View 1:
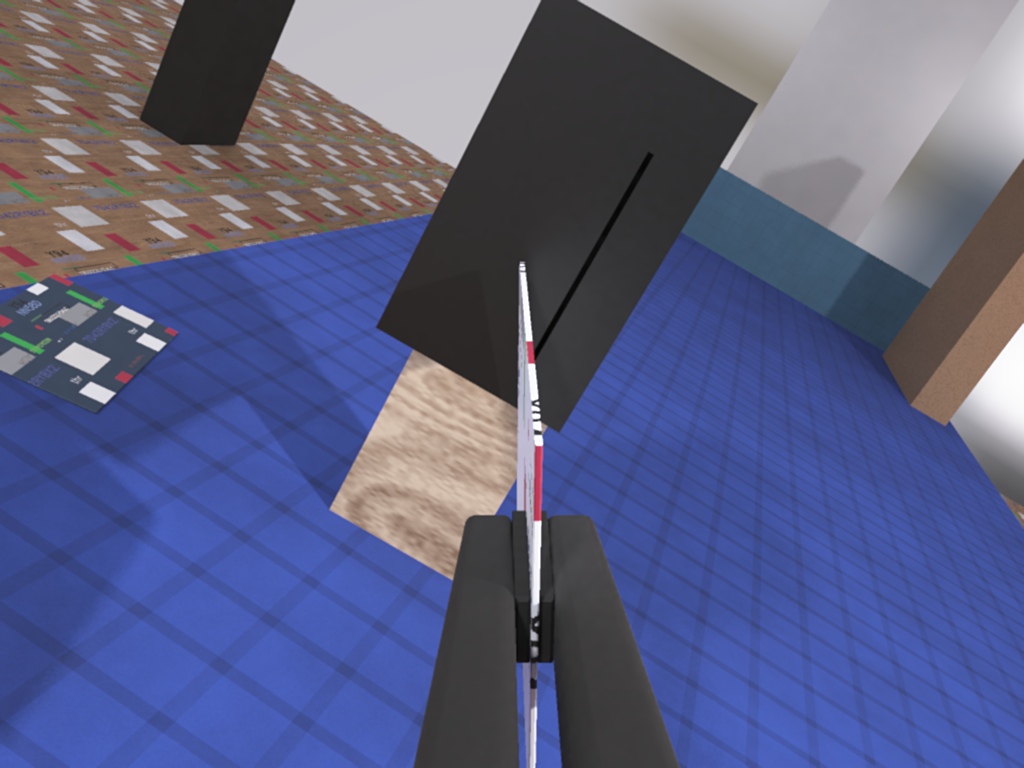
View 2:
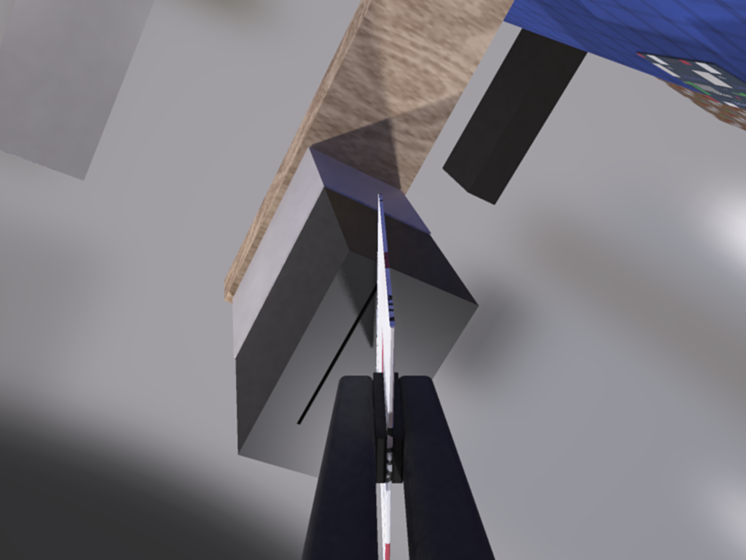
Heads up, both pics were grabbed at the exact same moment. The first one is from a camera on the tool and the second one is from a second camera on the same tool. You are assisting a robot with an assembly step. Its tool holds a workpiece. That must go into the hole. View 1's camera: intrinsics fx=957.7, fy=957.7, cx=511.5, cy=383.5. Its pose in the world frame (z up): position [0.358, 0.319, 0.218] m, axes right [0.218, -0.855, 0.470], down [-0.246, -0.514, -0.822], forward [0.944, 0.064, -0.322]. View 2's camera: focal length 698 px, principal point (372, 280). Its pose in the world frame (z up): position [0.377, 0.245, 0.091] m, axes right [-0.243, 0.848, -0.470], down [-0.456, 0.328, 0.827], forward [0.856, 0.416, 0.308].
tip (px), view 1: (520, 387)
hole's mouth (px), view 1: (582, 273)
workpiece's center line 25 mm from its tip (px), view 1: (523, 437)
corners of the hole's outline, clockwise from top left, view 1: (645, 156), (651, 159), (523, 380), (518, 377)
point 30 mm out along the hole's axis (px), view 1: (566, 302)
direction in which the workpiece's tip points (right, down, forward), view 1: [-0.01, -0.36, 0.93]
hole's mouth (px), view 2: (337, 355)
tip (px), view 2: (379, 284)
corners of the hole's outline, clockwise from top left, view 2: (376, 284), (379, 285), (301, 422), (297, 421)
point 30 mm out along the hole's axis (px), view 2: (353, 415)
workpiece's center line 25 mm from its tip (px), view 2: (381, 321)
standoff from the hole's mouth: 2 mm
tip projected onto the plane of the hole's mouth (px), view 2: (377, 281)
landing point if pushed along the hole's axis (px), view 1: (522, 384)
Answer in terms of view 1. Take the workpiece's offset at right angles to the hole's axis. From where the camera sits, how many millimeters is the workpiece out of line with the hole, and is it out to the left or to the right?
12 mm, to the left
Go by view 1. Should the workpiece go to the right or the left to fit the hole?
It should go to the right.
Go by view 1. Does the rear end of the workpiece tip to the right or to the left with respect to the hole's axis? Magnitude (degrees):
10.0° right
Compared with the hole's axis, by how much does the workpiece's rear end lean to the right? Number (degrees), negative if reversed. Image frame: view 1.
10.0
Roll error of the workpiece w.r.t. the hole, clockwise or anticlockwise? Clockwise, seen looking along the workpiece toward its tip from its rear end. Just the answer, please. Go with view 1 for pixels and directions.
anticlockwise
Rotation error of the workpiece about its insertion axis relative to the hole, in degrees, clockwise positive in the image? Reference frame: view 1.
-27.6
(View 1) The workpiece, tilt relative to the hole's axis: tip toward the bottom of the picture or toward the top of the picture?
up
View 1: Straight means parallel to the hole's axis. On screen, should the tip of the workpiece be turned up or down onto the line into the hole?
down
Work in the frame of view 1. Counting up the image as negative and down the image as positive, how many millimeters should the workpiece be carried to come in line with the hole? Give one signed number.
-24 mm
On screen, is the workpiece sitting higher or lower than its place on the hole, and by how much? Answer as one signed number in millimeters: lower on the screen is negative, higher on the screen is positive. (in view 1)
-24 mm
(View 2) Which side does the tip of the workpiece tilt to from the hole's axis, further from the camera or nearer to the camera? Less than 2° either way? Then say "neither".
further
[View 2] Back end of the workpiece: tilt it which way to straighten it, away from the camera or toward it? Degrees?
Away from the camera, 7.5°
